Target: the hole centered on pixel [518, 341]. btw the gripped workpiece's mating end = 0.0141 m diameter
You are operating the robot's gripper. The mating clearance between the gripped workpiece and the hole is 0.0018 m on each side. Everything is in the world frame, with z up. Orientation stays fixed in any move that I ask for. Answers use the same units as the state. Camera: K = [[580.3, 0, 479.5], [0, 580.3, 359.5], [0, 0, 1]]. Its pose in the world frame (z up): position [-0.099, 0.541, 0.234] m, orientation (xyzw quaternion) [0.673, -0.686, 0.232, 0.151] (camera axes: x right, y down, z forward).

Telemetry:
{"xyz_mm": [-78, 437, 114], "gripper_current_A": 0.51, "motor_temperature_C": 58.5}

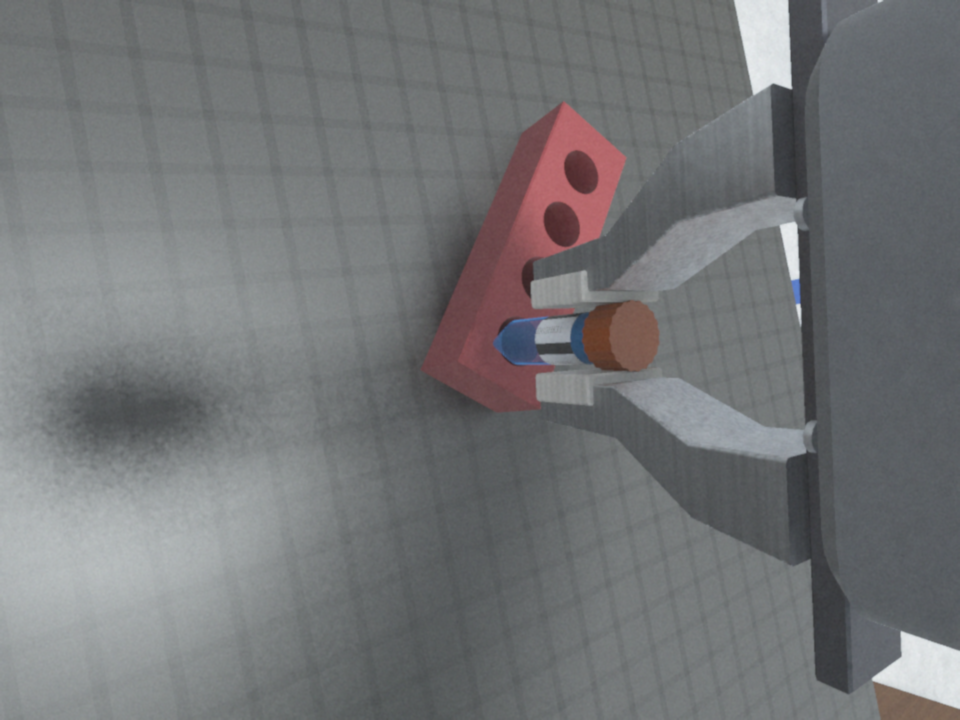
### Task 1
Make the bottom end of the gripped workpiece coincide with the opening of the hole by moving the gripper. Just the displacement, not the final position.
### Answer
[2, -11, -3]
